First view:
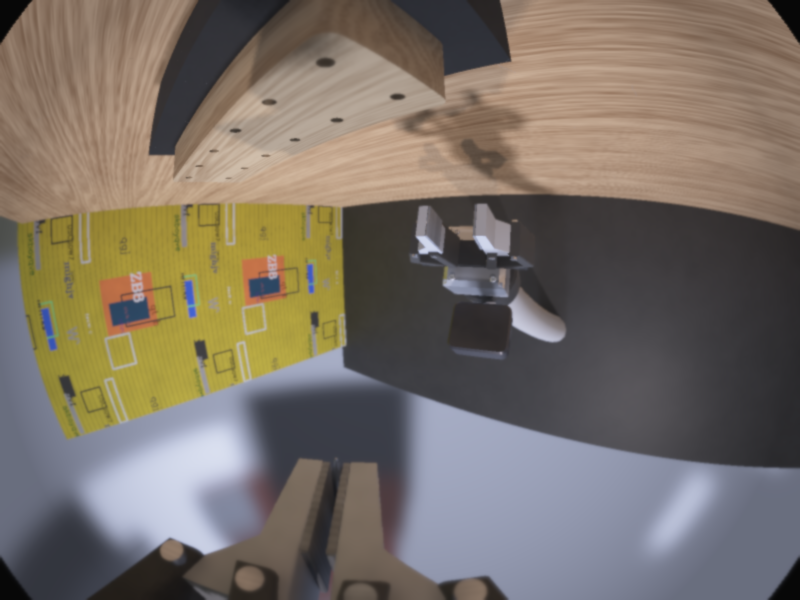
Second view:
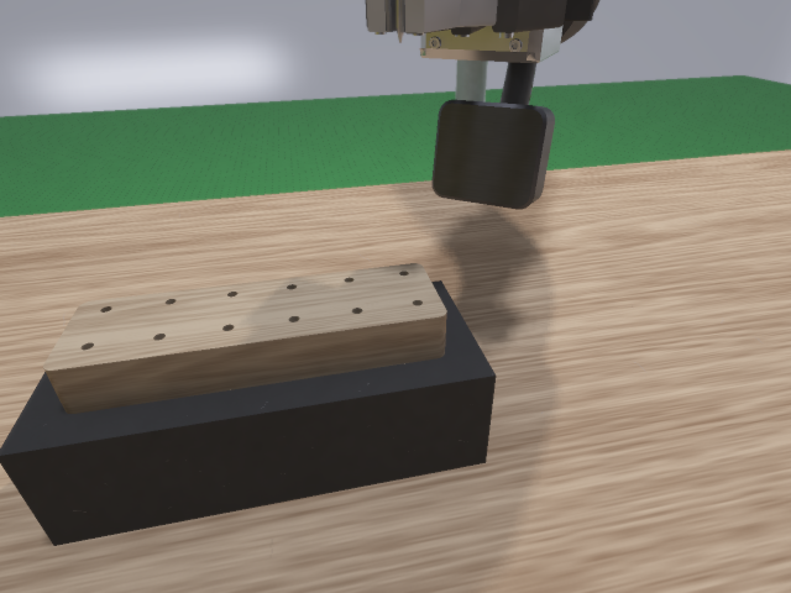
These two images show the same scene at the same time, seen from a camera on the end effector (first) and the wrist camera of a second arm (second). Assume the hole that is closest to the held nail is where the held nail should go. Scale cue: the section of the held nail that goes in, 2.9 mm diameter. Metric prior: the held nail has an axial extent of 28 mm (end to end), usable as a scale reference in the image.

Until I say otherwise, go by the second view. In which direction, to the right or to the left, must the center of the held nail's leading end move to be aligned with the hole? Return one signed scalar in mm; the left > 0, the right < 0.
-0.4
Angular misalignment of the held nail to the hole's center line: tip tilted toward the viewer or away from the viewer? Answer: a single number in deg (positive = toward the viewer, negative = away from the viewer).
4
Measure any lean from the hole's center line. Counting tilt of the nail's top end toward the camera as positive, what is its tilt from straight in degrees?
-4°
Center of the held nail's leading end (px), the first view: (336, 458)
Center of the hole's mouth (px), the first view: (325, 62)
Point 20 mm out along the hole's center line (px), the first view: (319, 161)
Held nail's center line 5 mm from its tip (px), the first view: (337, 475)
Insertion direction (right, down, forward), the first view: [0.00, -0.98, -0.21]
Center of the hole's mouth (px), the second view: (404, 273)
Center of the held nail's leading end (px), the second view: (400, 43)
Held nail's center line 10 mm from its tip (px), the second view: (400, 4)
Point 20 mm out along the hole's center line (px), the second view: (403, 224)
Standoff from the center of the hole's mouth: 77.9 mm
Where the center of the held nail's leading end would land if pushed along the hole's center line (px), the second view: (402, 273)
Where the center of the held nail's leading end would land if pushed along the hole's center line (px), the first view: (322, 63)
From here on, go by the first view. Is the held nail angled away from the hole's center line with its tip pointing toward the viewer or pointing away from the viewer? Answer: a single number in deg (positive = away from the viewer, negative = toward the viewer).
3
